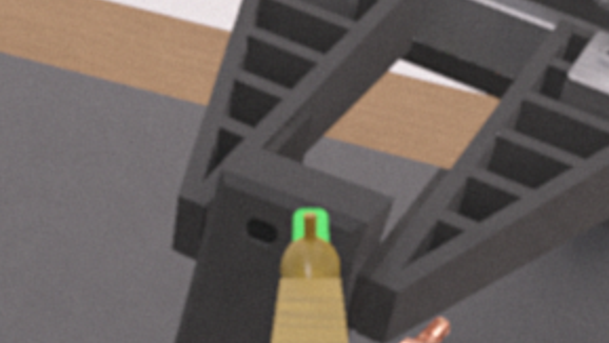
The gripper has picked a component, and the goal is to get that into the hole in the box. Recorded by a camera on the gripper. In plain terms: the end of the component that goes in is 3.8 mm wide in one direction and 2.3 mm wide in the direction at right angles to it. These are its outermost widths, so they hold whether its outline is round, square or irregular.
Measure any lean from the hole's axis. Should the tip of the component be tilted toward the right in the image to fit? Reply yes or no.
yes

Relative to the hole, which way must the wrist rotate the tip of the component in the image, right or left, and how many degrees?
Right, 16 degrees

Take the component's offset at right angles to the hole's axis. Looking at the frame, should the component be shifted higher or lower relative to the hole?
Lower

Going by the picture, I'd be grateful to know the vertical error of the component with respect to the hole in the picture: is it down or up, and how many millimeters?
Up, 4.3 mm

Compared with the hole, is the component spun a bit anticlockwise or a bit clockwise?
anticlockwise

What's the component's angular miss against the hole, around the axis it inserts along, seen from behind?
16 degrees counterclockwise

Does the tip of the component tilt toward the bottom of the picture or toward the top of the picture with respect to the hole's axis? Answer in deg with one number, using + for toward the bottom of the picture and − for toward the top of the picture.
-11

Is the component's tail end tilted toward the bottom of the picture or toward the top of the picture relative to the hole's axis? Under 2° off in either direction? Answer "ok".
down

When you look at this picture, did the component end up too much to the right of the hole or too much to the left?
right

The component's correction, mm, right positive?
-8.9 mm
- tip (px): x=310, y=217
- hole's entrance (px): x=261, y=231
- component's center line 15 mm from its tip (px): x=310, y=277
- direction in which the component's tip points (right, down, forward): [0.01, -0.52, 0.86]
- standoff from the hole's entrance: 8.9 mm
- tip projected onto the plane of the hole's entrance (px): x=331, y=201
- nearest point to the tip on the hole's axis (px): x=236, y=248
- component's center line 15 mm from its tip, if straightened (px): x=269, y=249
